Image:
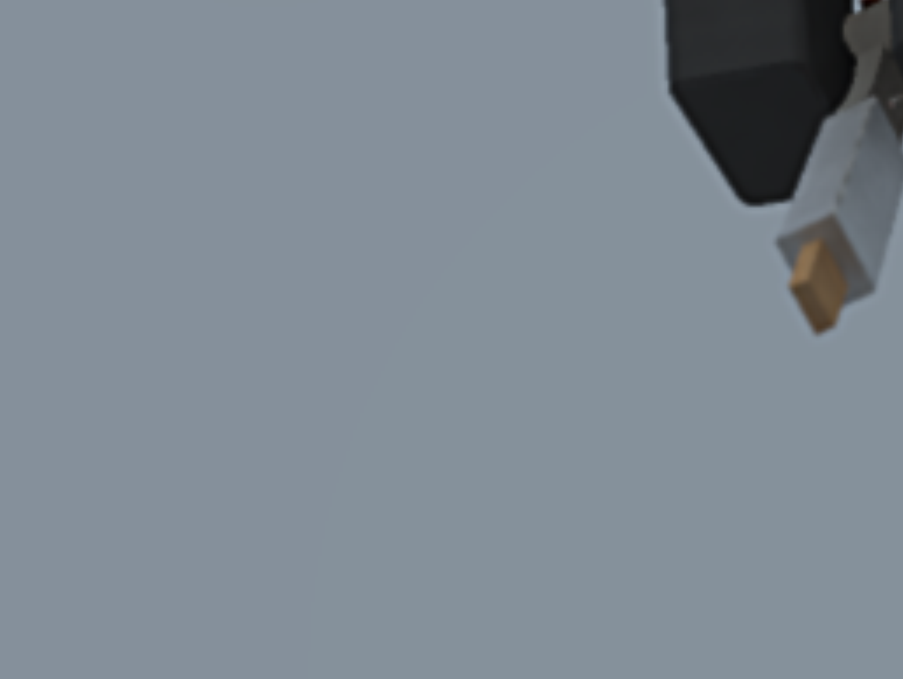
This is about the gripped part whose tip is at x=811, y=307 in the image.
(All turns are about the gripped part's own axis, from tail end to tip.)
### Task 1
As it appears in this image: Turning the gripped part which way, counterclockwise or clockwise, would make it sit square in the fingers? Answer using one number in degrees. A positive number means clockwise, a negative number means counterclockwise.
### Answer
+16
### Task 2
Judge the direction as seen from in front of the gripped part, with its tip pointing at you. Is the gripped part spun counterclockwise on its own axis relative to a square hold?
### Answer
Yes
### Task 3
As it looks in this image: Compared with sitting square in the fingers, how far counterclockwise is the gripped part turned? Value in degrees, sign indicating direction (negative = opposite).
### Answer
+16
